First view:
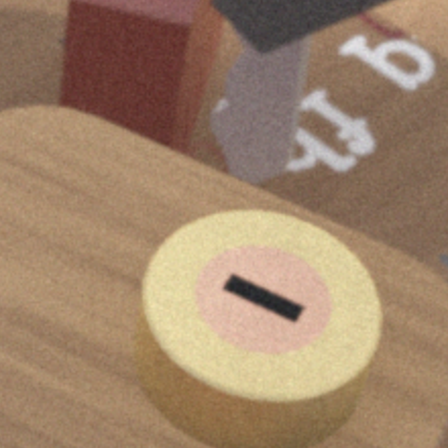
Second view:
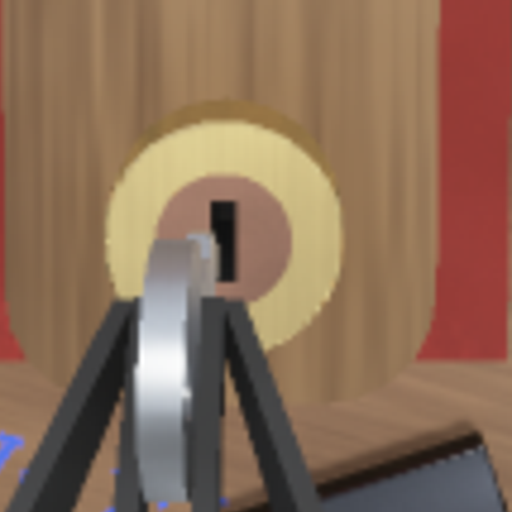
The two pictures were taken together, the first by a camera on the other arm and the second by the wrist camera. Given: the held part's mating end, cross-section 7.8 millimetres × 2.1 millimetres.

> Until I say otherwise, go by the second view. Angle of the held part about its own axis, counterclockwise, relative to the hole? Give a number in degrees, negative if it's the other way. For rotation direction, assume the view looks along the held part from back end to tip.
0
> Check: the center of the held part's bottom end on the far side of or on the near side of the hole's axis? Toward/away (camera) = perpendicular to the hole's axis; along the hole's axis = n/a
near side
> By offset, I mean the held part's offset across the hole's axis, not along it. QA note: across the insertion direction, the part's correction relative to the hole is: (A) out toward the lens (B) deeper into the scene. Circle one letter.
B
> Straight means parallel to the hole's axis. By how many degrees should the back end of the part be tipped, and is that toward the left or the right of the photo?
3°, toward the right.
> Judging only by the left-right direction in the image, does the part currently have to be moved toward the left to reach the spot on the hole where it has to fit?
No
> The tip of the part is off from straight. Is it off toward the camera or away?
away
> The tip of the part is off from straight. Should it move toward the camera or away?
toward
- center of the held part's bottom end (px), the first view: (246, 171)
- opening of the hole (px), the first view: (263, 298)
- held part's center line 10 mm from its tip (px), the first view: (256, 94)
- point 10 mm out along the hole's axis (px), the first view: (279, 232)
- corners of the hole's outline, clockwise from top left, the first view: (231, 272), (305, 307), (295, 324), (221, 289)
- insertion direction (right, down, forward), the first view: [-0.10, 0.70, 0.71]
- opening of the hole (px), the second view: (223, 241)
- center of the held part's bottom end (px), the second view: (205, 256)
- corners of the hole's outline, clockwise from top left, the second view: (210, 201), (236, 201), (236, 281), (210, 281)
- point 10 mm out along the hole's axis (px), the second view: (220, 274)
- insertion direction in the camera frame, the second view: [-0.02, -0.07, 1.00]
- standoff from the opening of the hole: 17 mm
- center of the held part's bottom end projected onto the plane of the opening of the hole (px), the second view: (212, 201)
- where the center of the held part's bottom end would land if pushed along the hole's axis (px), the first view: (222, 289)
